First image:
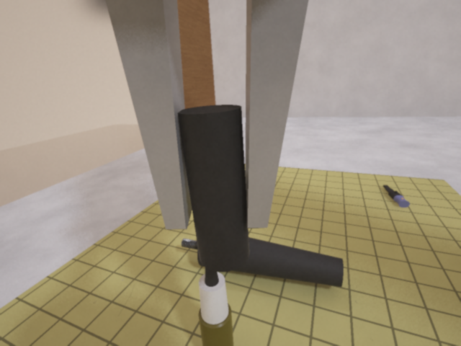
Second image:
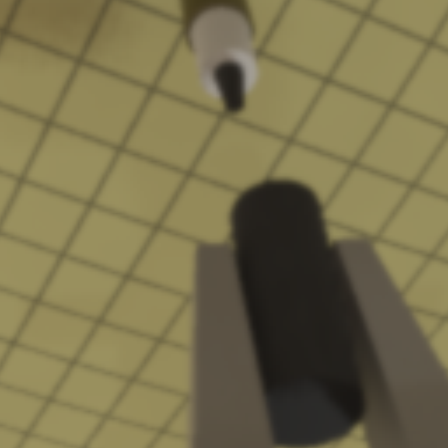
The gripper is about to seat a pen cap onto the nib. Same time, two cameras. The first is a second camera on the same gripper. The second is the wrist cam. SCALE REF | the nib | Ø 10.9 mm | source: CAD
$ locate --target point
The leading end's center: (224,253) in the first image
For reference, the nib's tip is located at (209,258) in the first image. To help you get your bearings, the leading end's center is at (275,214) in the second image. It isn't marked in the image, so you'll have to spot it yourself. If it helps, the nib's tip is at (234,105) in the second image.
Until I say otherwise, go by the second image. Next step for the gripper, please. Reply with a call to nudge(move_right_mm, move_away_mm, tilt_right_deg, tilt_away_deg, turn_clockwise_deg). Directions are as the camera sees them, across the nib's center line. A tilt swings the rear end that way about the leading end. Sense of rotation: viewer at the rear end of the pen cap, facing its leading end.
nudge(-2.7, -14.0, 2, -1, 0)
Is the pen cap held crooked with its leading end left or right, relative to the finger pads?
Right
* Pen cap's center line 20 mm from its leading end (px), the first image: (218,192)
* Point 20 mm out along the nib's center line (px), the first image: (204,210)
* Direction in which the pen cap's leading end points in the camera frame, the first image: [0.07, 0.92, 0.37]
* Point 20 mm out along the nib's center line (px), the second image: (249,175)
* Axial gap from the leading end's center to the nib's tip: 12 mm
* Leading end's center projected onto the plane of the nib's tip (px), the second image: (265,170)
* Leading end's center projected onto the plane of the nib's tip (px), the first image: (226,286)
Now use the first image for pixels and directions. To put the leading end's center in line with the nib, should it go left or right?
Left
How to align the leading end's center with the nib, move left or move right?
Left
